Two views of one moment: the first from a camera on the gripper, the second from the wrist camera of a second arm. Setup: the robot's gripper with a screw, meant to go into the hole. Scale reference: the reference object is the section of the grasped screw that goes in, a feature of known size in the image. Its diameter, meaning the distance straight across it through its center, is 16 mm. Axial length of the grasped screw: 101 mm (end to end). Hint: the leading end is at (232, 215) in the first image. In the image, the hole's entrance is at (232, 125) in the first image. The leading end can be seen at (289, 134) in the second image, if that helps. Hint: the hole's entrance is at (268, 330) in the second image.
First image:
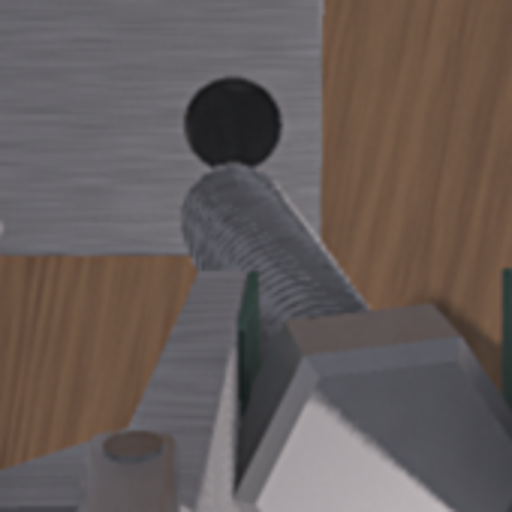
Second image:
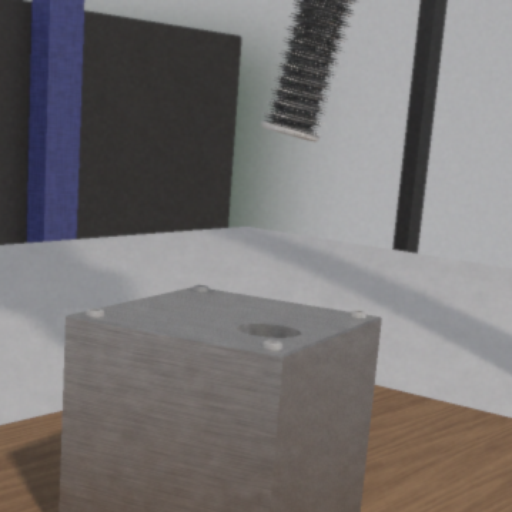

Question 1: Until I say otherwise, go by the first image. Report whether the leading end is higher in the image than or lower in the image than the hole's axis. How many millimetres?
Lower, 0.8 mm
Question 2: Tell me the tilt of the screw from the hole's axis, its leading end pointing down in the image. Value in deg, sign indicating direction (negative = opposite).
3
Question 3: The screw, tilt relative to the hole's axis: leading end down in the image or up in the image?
Down
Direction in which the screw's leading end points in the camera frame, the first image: [-0.20, -0.14, 0.97]
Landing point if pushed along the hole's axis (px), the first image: (241, 129)
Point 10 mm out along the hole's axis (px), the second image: (271, 293)
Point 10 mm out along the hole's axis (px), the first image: (231, 139)
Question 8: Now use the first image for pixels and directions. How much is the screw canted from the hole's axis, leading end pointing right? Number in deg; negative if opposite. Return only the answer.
-10
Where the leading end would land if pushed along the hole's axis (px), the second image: (272, 331)
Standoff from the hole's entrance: 50.7 mm
